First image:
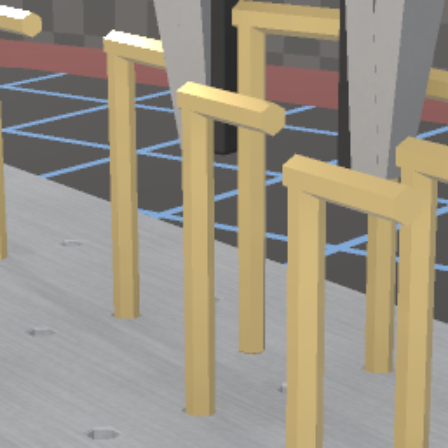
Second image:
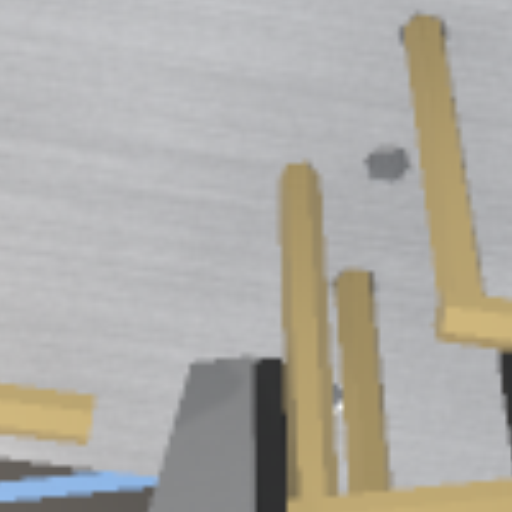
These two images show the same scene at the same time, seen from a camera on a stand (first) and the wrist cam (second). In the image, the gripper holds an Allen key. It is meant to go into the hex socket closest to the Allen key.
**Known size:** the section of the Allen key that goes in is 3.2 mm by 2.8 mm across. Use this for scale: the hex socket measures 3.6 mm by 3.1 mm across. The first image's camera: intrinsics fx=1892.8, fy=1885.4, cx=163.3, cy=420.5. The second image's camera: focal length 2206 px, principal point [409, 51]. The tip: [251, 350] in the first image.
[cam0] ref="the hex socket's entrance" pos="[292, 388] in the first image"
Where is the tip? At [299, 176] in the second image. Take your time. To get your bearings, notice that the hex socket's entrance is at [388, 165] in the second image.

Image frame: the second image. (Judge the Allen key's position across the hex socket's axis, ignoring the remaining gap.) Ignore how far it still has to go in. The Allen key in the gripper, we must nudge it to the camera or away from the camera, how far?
Away from the camera, 1 mm.
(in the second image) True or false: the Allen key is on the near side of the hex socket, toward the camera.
True
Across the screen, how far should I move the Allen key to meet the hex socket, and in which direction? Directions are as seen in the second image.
7 mm to the right
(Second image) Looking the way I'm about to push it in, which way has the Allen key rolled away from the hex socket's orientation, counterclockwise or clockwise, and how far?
Counterclockwise, 17°.
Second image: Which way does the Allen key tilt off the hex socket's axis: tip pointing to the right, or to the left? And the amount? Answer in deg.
0°
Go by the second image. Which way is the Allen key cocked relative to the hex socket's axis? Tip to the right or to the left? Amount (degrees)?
0°
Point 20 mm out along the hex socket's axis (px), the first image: [293, 210]
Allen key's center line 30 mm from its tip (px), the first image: [252, 83]
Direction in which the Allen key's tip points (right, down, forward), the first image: [0.01, 0.94, 0.34]
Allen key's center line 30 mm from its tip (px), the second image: [311, 445]
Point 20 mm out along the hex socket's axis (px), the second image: [405, 331]
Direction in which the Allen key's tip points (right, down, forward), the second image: [-0.07, -0.53, 0.84]
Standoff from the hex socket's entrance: 3 mm
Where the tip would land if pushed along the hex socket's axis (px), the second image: [298, 156]
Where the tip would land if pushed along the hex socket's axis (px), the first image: [251, 372]
